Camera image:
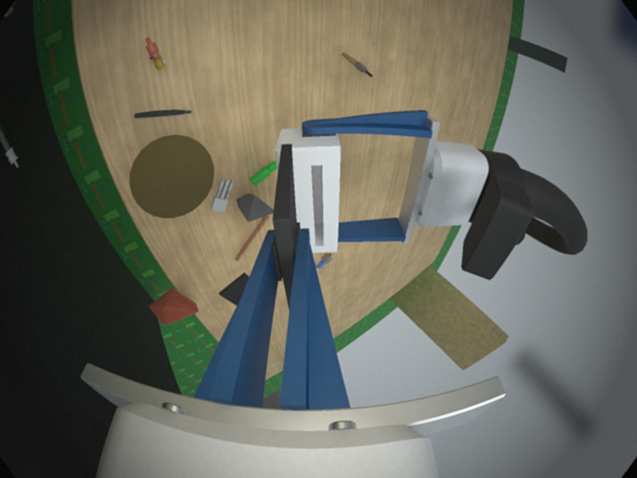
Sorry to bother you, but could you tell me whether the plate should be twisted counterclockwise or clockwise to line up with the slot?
Counterclockwise
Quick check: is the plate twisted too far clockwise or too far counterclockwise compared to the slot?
clockwise
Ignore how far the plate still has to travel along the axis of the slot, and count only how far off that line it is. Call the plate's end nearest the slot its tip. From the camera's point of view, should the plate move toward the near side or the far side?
Toward the far side.
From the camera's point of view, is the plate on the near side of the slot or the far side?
The near side.
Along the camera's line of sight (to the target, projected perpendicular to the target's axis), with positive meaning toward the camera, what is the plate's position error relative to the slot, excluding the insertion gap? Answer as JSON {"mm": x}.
{"mm": 13.0}
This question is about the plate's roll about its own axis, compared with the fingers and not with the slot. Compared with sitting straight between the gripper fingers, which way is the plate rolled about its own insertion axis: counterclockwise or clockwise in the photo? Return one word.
clockwise
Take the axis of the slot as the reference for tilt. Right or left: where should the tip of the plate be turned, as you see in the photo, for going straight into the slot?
right
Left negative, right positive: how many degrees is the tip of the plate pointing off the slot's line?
-3°
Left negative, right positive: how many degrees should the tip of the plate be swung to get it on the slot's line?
3°
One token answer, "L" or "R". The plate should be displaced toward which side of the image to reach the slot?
R
